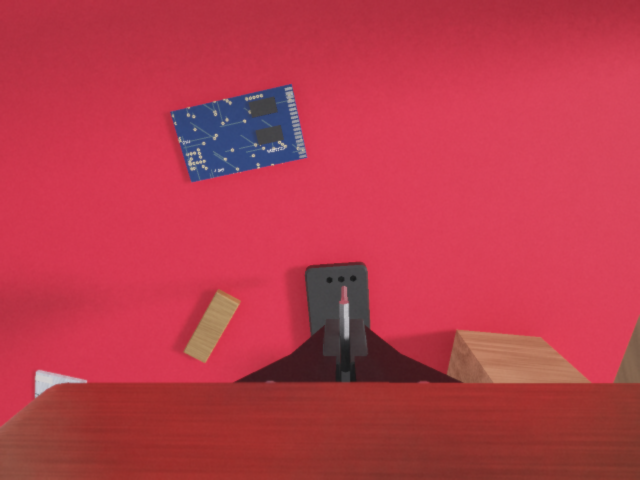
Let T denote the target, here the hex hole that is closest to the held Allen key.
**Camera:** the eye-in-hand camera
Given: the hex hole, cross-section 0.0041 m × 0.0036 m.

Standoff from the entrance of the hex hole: 17.5 mm

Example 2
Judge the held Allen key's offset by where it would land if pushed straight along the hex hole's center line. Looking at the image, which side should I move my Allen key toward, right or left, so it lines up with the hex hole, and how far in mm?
Left, 1.0 mm

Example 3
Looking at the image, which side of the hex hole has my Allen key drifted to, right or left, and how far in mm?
Right, 1.0 mm
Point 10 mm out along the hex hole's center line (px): (341, 286)
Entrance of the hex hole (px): (341, 279)
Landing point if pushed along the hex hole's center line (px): (342, 276)

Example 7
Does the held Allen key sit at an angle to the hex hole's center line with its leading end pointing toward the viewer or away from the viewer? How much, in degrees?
0 degrees

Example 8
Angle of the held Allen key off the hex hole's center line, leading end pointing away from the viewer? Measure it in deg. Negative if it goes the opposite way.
0

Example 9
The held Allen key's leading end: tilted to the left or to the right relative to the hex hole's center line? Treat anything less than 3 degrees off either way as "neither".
neither

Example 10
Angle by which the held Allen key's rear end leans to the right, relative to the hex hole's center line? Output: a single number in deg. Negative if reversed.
-2
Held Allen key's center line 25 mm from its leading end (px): (344, 310)
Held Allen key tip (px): (344, 288)
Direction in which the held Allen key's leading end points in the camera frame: [0.06, -0.26, 0.96]
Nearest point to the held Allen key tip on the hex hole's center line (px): (342, 291)

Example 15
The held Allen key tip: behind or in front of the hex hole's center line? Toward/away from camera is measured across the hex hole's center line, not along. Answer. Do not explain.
In front
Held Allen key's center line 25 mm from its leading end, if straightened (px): (346, 310)

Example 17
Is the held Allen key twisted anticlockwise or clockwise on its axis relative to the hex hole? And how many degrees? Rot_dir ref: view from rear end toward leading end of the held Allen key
Can't tell exactly from this view: probably between 12 degrees clockwise and 30 degrees anticlockwise. I'd look again from closer, or from another side.
